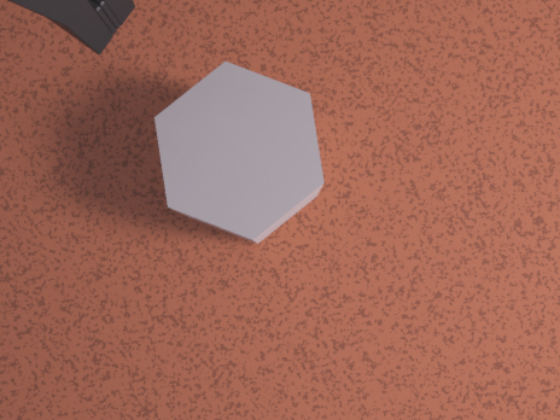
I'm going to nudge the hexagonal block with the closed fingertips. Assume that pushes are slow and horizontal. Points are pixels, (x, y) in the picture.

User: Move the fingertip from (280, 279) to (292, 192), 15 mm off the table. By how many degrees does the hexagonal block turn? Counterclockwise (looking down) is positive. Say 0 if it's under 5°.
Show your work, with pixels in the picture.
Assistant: In the picture, it goes mostly up.
The center of mass is at (243, 160).
The push's line passes right of the center of mass.
Pushing up, right of the center of mass, turns it counterclockwise.
Answer: 26
